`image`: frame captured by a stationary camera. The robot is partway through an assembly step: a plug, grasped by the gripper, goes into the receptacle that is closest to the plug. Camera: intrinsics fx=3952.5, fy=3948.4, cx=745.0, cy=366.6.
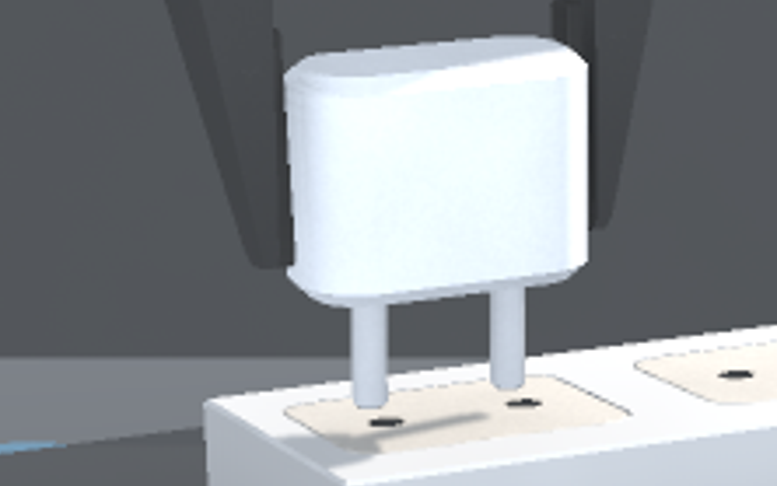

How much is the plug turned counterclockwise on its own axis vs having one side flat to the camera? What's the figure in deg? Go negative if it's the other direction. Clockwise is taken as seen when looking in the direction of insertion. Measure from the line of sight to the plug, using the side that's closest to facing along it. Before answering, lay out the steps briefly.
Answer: Across its tip, its midline runs from x=354, y=407 to x=522, y=384
Square to the camera, that would run from x=347, y=397 to x=531, y=395
So it's rolled about 24° counterclockwise
Final answer: 24

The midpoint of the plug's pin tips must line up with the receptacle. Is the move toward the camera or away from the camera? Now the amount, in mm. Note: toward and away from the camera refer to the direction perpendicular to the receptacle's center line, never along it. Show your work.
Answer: Tip at x=439, y=396, receptacle at x=455, y=412
Gap along the axis ≈ 3.1 mm
Pushed straight in, it lands at x=440, y=419
Its miss has a component of 6.4 px toward the camera
Scale that way ≈ 1.82 px/mm
Offset = 6.4 / 1.82 = 3.5 mm
Final answer: 3.5 mm away

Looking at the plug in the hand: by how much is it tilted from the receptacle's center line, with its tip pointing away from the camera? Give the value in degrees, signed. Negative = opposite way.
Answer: 4

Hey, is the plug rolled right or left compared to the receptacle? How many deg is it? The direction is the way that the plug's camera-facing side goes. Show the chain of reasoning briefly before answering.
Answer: Across its tip, its midline runs from x=354, y=407 to x=522, y=384
Matched to the receptacle, that would run from x=354, y=407 to x=523, y=385
So it's rolled about 2° right
Final answer: 2° right

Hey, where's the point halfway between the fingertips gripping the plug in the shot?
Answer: x=432, y=246

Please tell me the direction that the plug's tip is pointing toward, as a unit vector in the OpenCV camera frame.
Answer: [-0.01, 0.96, 0.29]

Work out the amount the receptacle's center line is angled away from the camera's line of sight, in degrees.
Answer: 77

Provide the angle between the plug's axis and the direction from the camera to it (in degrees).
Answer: 73
